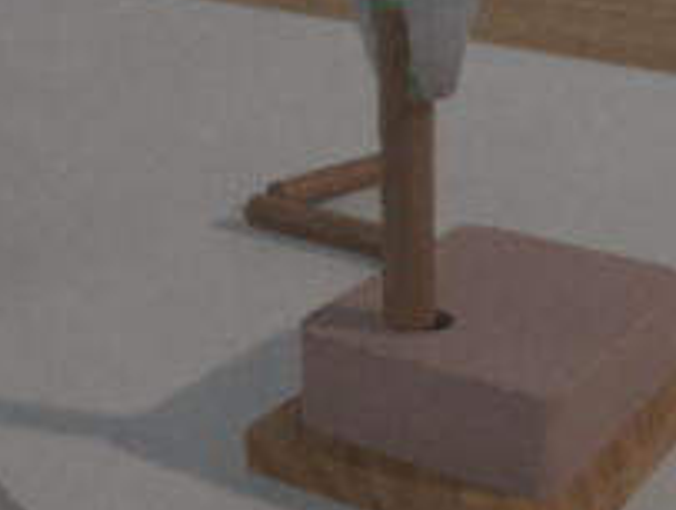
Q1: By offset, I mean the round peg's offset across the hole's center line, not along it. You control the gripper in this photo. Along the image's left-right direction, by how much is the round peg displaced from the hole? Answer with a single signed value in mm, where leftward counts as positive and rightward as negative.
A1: +3.6 mm
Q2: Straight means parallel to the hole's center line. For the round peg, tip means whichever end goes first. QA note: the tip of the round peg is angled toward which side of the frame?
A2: Right
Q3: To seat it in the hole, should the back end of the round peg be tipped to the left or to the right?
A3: right
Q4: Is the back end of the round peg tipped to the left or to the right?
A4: left
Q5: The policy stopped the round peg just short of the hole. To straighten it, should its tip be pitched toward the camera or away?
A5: Its tip should be pitched away from the camera.
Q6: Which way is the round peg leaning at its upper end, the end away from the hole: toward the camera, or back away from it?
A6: Back away from it
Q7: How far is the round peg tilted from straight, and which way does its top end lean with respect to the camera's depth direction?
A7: 3 degrees, top end away from the camera
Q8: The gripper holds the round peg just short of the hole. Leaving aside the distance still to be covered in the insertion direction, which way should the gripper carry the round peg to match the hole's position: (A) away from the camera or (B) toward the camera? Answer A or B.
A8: A
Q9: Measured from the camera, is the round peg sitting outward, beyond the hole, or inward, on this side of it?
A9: Inward
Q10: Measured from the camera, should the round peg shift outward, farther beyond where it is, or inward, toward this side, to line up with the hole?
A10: Outward
